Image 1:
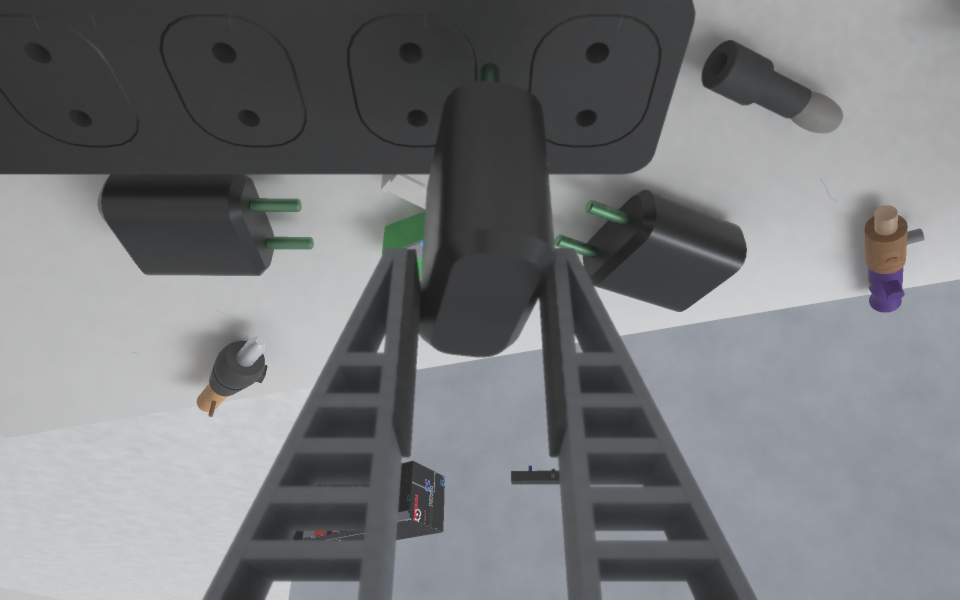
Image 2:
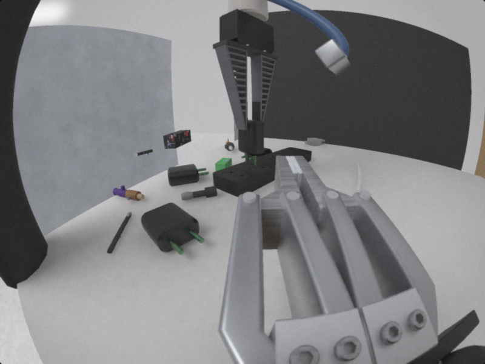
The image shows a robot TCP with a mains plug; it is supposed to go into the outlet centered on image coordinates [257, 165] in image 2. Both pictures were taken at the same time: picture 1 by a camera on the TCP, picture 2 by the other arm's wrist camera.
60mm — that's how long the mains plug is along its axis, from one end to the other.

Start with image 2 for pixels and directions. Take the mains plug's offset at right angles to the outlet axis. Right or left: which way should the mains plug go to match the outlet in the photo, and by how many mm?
Right, 10 mm
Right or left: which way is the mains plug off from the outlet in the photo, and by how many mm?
Left, 10 mm
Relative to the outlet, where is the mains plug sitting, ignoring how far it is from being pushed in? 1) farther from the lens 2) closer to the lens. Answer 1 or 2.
2
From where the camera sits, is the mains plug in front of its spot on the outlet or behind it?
in front
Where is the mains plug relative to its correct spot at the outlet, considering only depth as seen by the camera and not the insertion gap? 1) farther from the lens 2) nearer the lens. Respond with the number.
2
